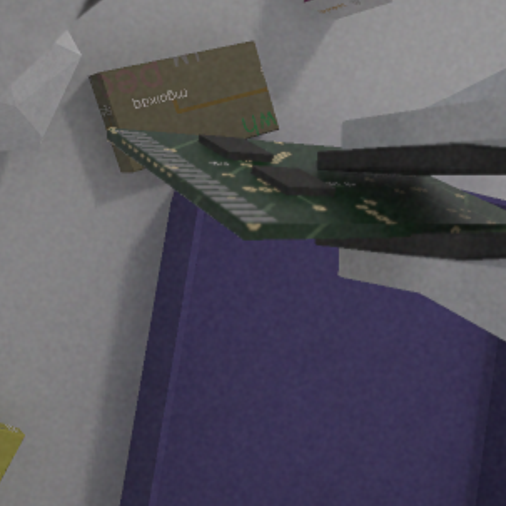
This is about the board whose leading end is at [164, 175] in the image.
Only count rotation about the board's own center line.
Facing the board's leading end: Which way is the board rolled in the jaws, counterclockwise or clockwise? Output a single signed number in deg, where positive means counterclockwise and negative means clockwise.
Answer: -17.5
